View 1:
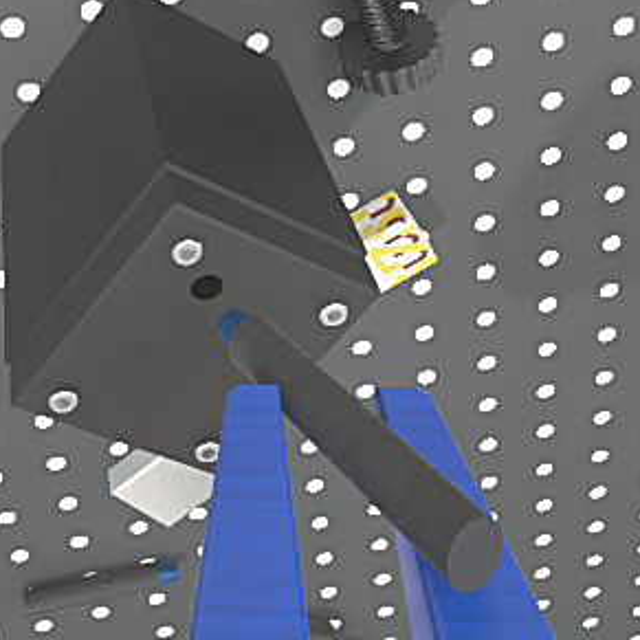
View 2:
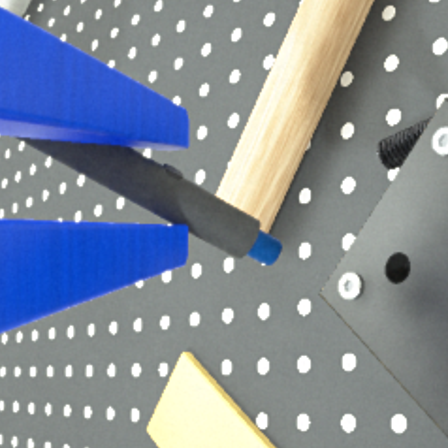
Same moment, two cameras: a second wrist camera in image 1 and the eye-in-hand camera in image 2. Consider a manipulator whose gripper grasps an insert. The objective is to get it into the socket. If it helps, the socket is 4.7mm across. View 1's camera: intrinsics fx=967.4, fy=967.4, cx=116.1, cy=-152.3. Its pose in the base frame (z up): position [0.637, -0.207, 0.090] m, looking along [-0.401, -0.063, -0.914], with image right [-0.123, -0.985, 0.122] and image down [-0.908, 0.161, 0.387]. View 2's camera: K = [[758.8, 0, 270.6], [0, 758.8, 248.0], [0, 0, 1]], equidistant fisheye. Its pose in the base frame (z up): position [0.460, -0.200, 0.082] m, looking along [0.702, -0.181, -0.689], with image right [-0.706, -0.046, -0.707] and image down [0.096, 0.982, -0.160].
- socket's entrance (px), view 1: (207, 287)
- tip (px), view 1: (230, 322)
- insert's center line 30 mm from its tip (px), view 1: (397, 480)
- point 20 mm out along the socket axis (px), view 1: (241, 419)
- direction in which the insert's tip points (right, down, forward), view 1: [-0.41, -0.05, 0.91]
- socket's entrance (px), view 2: (397, 268)
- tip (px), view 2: (274, 254)
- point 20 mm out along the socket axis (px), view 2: (306, 246)
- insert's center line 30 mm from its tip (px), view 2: (89, 151)
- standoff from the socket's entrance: 15.0 mm
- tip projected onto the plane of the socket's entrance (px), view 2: (342, 269)
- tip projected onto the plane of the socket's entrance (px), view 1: (205, 229)

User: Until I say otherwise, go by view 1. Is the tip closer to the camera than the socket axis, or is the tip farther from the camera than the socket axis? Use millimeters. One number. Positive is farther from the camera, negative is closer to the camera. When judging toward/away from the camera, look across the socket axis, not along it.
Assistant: -10.5

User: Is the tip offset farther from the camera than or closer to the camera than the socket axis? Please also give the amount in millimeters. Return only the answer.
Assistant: closer, 10.5 mm

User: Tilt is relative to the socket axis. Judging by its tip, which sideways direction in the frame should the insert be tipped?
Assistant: Right

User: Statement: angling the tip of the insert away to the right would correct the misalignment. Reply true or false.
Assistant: true

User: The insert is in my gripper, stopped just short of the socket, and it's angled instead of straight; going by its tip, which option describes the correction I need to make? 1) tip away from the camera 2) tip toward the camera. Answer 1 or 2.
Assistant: 2

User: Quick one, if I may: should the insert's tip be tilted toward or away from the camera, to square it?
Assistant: Toward
